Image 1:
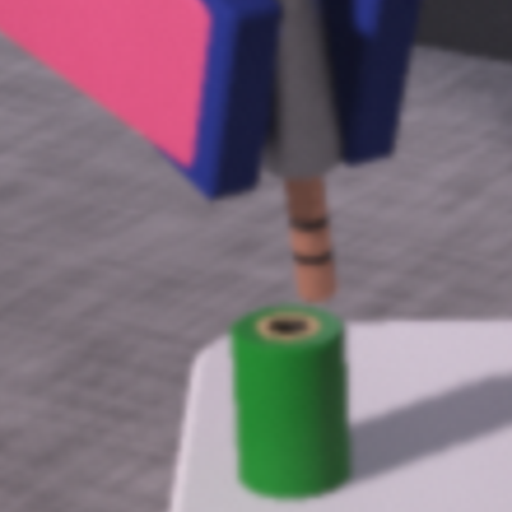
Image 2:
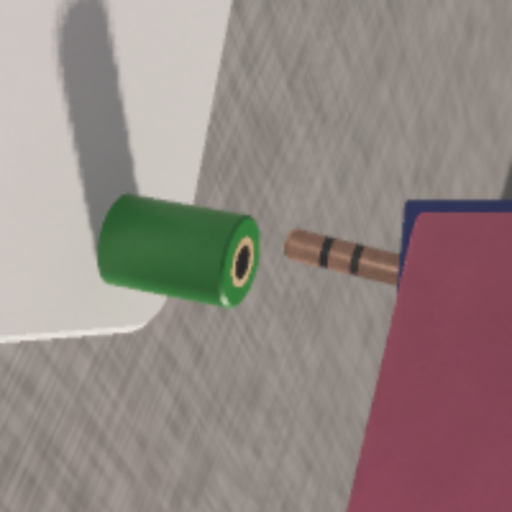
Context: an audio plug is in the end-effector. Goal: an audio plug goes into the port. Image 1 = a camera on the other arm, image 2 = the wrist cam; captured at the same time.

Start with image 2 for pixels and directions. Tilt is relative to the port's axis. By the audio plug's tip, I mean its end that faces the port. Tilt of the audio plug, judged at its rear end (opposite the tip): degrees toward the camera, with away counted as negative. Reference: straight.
-9.2°
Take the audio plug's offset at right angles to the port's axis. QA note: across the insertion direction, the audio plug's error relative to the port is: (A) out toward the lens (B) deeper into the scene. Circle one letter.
B
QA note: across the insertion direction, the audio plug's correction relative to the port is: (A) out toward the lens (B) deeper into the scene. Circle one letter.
A
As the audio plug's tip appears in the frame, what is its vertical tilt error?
Tip tilted up
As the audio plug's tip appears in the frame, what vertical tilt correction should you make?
Tip tilted down
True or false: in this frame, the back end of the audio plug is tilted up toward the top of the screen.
False
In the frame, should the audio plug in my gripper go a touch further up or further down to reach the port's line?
down
